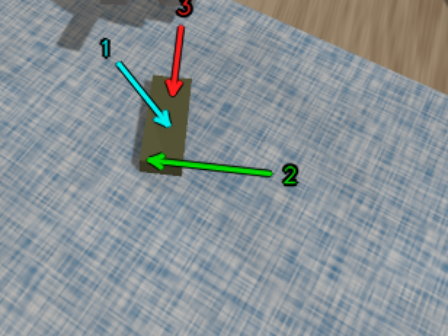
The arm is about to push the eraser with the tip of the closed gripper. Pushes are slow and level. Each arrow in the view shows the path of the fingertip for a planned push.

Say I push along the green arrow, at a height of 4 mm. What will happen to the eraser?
It slides, and turns clockwise by about 50° (seen from above).
